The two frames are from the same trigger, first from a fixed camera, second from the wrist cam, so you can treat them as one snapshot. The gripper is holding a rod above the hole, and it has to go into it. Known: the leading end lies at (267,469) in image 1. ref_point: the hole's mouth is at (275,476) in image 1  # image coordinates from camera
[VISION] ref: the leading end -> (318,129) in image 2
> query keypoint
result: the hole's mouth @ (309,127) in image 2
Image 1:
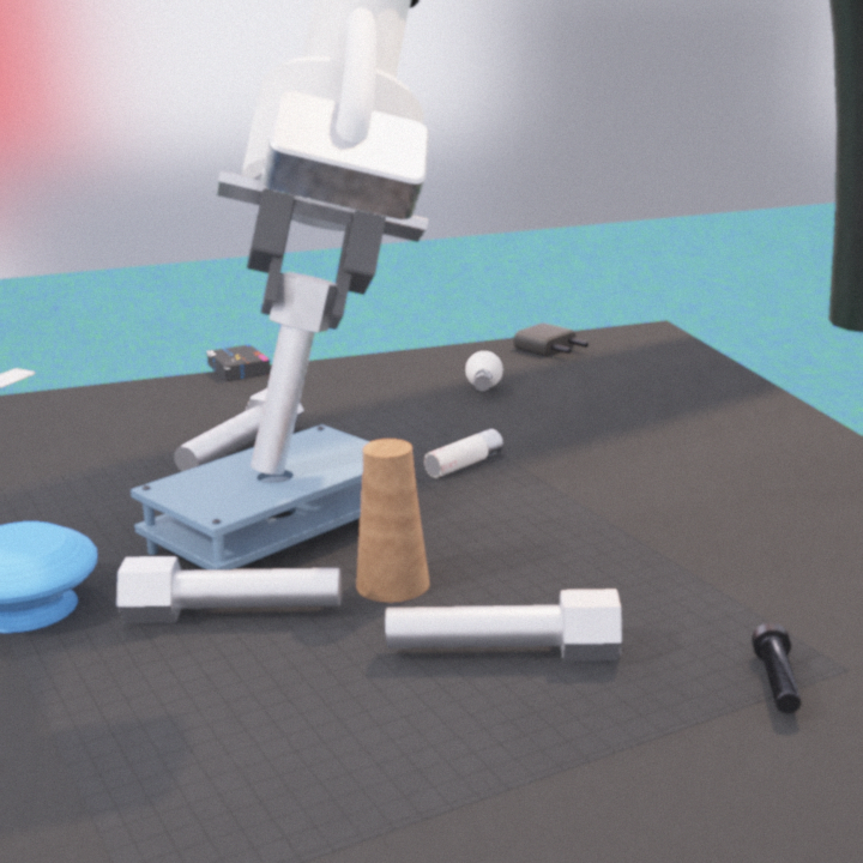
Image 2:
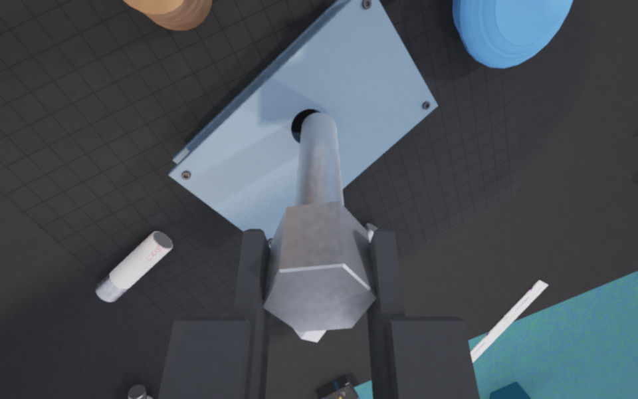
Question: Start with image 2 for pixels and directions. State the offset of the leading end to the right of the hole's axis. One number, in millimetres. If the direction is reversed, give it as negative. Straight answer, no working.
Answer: 4

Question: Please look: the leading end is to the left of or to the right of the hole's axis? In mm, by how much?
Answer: 4 mm right

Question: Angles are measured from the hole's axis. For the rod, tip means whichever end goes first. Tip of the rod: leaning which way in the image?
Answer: Right

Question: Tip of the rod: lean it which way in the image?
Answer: Left

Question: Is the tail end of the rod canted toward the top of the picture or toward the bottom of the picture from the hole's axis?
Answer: Down

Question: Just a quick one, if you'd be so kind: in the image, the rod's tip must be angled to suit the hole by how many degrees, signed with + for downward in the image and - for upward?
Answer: +9°

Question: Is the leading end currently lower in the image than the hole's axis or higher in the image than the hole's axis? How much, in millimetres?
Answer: 0 mm
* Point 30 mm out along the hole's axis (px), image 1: (271,419)
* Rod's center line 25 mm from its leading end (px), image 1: (278,421)
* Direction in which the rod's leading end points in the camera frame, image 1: [-0.23, 0.96, 0.18]
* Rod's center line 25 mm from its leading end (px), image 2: (318,155)
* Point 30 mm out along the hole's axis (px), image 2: (327,148)
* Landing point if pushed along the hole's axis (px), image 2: (316,126)
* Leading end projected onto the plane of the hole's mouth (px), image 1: (268,476)

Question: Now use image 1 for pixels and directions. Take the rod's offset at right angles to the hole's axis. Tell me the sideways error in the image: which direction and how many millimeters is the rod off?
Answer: Left, 4 mm

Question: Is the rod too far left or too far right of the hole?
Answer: left

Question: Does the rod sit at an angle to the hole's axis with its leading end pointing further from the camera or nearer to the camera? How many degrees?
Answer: 8° nearer

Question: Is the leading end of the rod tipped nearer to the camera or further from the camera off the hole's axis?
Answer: Nearer
